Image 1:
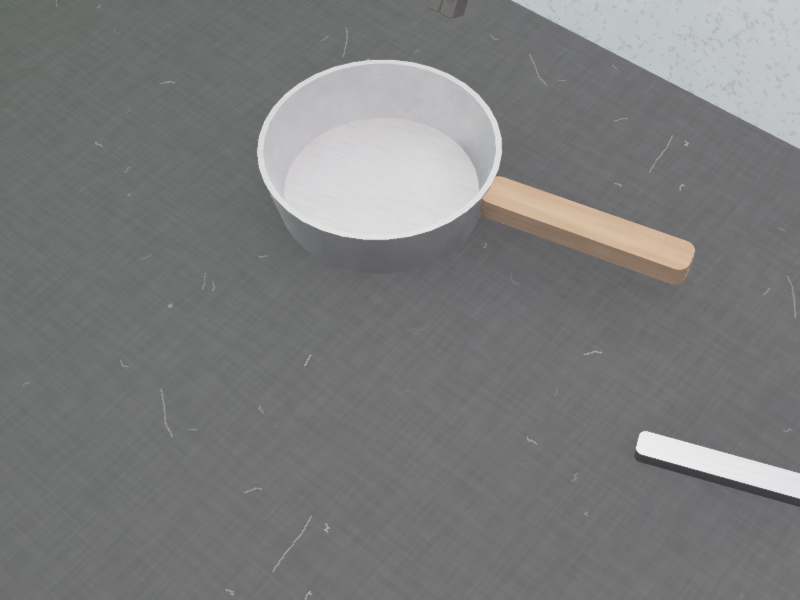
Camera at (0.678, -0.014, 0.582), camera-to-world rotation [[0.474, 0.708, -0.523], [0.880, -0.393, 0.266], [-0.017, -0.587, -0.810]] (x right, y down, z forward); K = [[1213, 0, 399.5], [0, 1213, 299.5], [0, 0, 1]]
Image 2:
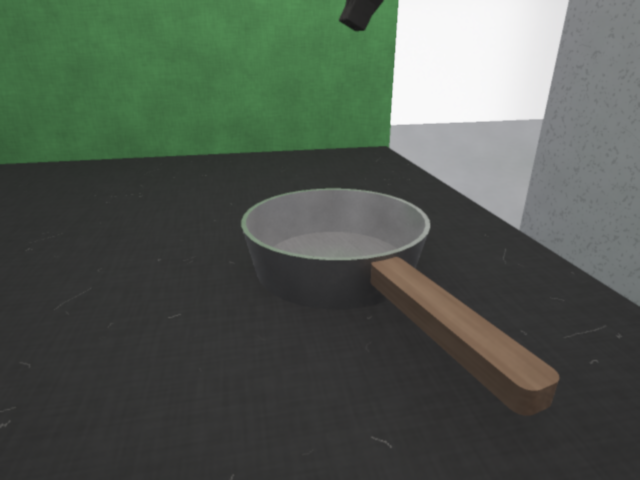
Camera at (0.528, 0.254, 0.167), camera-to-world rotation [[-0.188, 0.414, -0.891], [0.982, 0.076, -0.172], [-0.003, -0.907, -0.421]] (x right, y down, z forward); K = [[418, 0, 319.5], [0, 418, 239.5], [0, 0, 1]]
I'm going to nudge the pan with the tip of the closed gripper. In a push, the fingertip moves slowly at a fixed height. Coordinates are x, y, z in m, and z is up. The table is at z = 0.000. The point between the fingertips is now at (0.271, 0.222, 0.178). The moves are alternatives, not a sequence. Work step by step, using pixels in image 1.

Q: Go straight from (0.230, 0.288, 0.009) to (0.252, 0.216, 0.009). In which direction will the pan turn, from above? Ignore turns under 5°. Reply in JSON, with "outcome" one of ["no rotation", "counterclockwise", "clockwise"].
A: Center of mass: (394, 180)
Path: (500, 144) to (417, 209)
Looking along the push, its line passes 0.023 m left of the center of mass.
Pushing on the left turns it clockwise.
Answer: {"outcome": "clockwise"}

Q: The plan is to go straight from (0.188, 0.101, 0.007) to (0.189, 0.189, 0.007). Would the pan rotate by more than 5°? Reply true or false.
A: Center of mass: (394, 180)
Path: (205, 212) to (332, 162)
Looking along the push, its line passes 0.040 m left of the center of mass.
Pushing on the left turns it clockwise.
Answer: true
